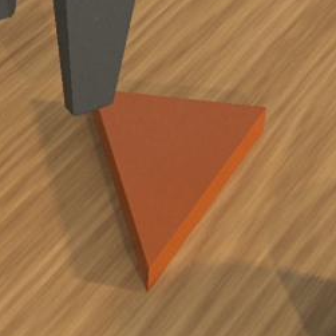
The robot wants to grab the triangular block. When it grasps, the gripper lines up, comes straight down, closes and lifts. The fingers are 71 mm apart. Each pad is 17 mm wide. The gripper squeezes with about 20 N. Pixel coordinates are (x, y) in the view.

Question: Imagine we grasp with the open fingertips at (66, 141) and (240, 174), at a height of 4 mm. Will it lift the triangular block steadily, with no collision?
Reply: Yes.
